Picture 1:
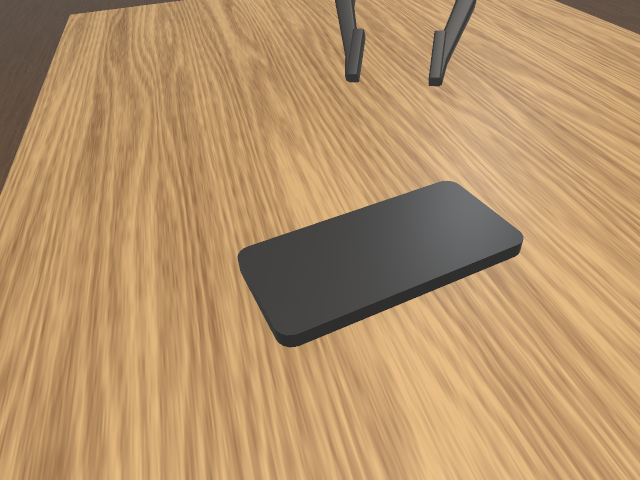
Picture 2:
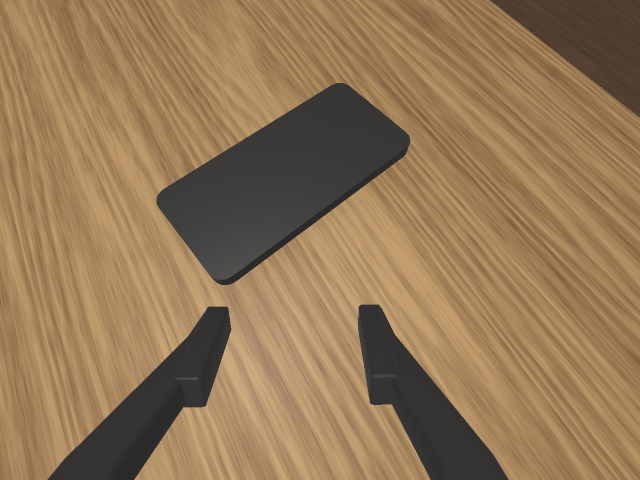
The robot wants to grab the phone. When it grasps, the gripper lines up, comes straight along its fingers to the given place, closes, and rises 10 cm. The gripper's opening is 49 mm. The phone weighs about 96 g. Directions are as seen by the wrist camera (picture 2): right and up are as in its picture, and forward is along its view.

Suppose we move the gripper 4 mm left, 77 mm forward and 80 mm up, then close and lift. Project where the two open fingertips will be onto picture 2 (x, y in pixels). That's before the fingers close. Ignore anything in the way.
(256, 157) and (337, 156)

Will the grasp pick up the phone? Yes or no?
No
